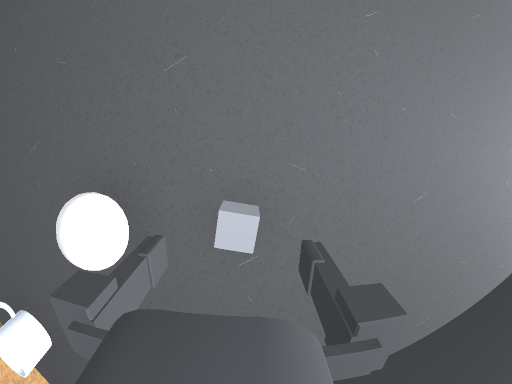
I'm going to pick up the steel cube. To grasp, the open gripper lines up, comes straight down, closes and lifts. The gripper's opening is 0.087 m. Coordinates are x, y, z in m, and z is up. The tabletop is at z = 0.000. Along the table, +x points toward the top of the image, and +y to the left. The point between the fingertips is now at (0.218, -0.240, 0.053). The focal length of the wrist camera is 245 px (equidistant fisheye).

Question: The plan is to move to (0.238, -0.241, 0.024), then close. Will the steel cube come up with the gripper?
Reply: Yes
